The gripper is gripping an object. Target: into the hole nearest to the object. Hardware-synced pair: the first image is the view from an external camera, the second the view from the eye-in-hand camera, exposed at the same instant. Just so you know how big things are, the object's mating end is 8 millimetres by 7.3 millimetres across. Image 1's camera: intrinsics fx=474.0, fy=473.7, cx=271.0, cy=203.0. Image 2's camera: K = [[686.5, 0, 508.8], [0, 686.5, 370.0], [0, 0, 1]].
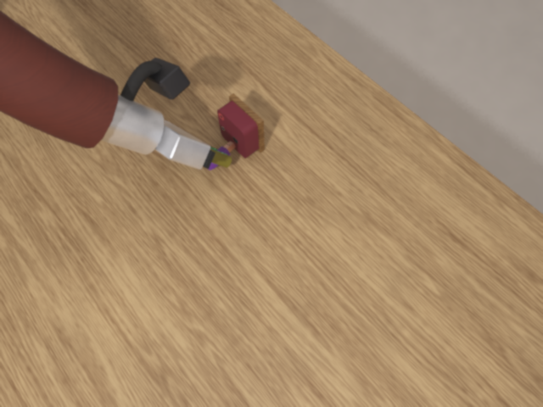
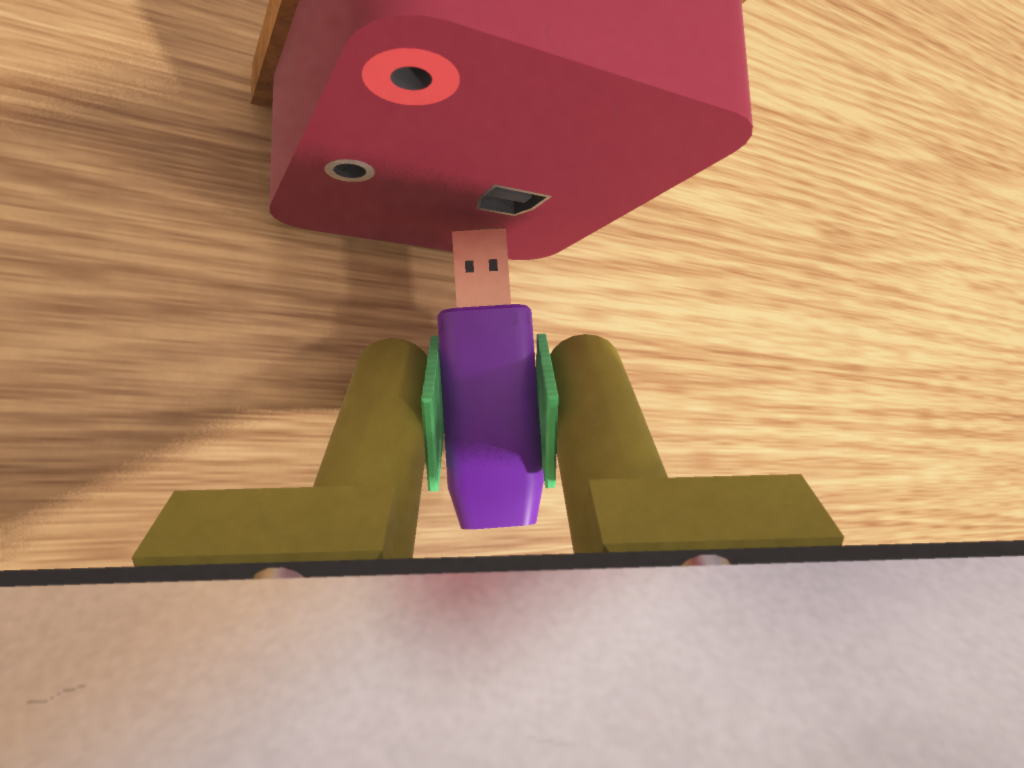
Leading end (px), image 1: [233, 144]
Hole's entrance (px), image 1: [235, 140]
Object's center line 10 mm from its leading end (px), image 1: [227, 149]
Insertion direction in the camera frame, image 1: [0.75, -0.59, 0.30]
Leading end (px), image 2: [479, 235]
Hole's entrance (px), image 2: [509, 201]
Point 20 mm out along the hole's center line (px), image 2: [512, 334]
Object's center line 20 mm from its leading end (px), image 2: [487, 364]
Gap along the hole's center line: 3 mm
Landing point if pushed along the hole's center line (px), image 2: [478, 216]
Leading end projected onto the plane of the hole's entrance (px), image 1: [235, 142]
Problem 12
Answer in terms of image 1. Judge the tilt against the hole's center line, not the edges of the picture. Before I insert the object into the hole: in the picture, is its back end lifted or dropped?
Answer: Dropped
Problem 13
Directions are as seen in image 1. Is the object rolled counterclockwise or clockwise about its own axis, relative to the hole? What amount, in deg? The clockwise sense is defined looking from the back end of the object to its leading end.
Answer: Counterclockwise, 27°
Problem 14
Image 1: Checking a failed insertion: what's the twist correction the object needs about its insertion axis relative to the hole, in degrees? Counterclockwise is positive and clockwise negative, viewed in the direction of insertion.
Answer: -27°
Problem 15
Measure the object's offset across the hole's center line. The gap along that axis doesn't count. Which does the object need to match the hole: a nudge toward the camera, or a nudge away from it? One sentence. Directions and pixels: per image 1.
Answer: It needs a nudge toward the camera.
